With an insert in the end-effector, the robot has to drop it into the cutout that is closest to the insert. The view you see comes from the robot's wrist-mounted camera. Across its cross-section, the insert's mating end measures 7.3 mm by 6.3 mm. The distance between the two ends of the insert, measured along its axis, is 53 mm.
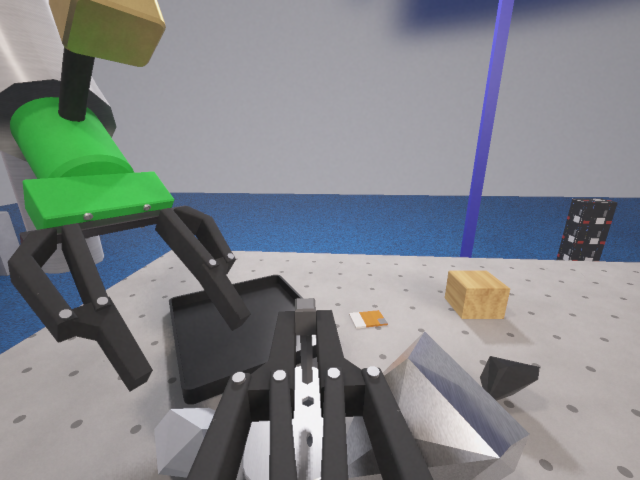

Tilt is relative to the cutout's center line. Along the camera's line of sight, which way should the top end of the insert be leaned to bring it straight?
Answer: Away from the camera
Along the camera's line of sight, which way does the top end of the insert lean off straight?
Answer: Toward the camera
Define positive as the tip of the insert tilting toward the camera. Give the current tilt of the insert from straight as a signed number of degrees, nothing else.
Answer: -7
